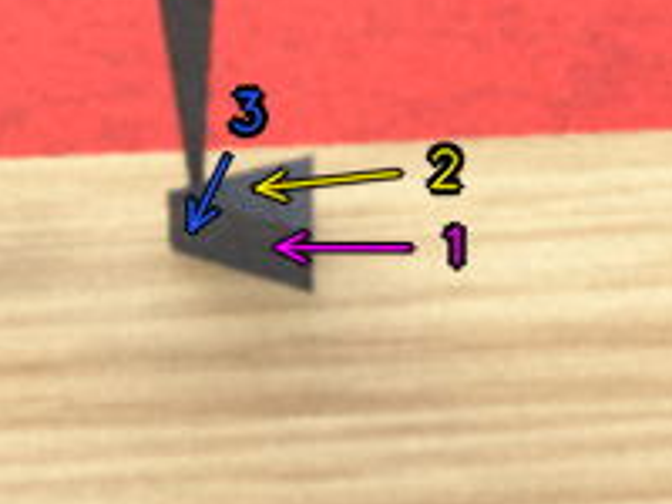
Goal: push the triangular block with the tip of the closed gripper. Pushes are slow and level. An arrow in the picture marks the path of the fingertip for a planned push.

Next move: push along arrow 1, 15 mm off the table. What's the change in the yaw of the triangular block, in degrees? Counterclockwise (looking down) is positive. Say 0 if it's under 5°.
-22
